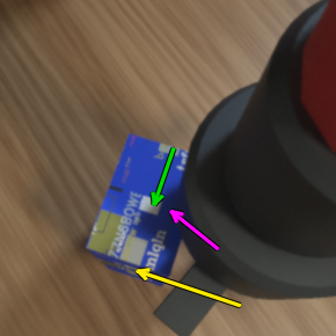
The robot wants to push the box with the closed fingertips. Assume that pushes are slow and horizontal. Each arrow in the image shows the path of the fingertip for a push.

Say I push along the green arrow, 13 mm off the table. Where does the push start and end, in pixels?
From (173, 149) to (154, 203)

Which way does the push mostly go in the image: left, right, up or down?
down

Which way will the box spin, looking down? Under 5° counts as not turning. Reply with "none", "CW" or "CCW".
none
